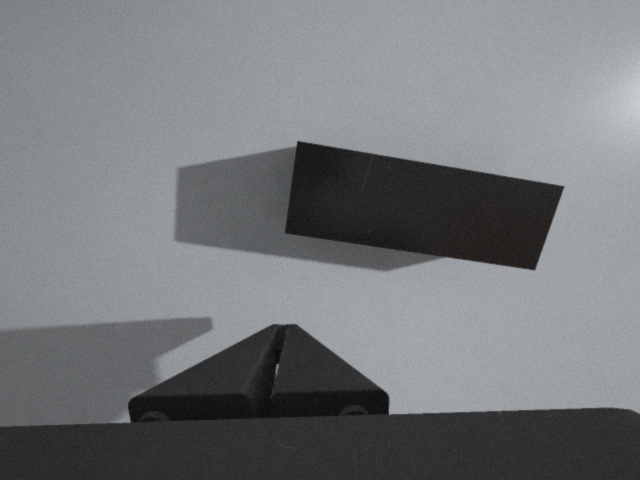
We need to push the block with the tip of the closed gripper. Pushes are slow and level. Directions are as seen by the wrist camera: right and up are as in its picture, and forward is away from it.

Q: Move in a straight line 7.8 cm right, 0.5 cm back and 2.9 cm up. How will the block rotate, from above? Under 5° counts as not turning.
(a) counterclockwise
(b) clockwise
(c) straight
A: a

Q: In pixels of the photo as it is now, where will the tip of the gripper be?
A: (510, 251)

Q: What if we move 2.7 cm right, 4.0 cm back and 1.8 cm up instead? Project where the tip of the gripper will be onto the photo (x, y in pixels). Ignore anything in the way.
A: (383, 305)
